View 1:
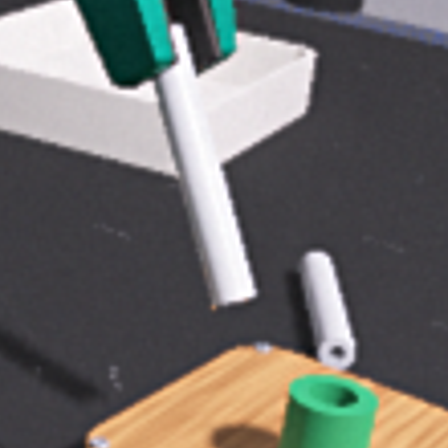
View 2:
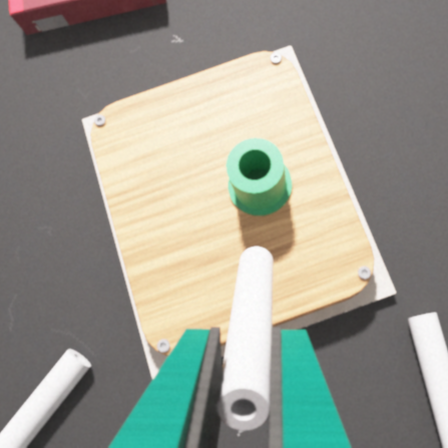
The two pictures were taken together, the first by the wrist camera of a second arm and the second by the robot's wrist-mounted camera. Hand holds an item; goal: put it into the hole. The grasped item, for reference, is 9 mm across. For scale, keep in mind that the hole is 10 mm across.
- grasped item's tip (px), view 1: (234, 301)
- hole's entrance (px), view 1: (333, 394)
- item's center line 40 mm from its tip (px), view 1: (183, 117)
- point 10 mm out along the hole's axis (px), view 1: (342, 348)
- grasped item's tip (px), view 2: (256, 262)
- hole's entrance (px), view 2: (254, 164)
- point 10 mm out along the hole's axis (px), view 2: (251, 152)
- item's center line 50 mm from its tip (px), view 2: (246, 376)
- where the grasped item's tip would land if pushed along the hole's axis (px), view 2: (258, 266)
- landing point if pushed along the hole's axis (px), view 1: (229, 332)
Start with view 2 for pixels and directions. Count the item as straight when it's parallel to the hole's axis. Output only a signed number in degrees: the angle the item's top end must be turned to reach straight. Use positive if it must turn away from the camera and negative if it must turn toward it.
33
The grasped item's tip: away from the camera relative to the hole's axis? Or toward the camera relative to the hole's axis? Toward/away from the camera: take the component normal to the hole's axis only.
toward
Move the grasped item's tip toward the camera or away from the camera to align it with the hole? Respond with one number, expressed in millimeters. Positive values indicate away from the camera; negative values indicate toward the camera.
29.6
